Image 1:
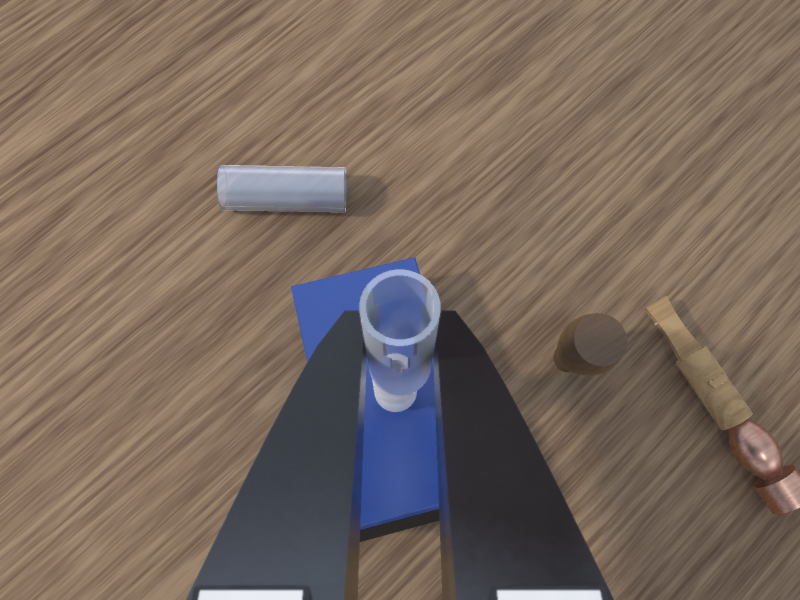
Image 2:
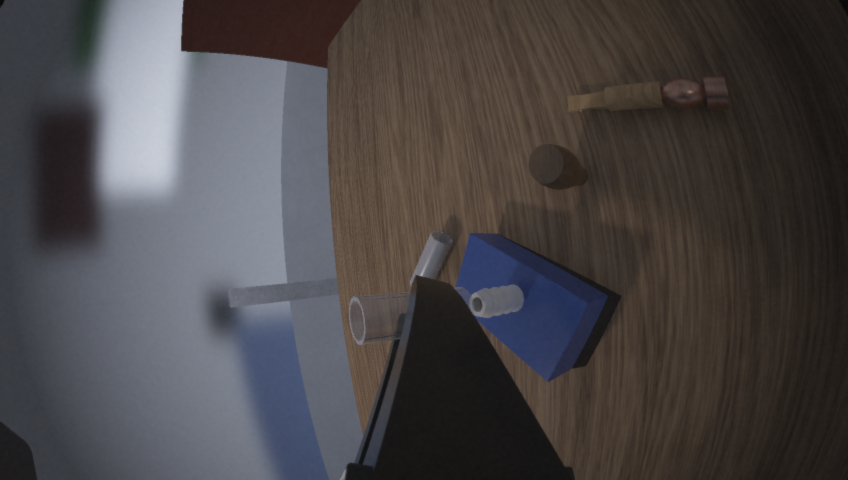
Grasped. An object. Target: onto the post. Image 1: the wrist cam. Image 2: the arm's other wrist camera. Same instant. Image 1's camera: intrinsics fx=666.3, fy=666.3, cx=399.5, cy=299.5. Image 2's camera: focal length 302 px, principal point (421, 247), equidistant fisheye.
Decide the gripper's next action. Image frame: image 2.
Shift the object 1.7 mm away from the camera. Then push it straight on.
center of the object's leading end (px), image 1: (399, 365)
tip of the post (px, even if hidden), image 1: (395, 371)
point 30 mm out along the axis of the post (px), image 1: (394, 340)
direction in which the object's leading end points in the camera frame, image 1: [0.00, 0.35, 0.94]
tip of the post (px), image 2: (477, 304)
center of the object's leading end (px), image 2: (461, 306)
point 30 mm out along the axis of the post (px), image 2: (420, 313)
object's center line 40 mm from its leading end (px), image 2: (373, 318)
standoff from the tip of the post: 10.3 mm
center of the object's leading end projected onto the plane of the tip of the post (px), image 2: (479, 303)
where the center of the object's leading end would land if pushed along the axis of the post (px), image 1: (399, 374)
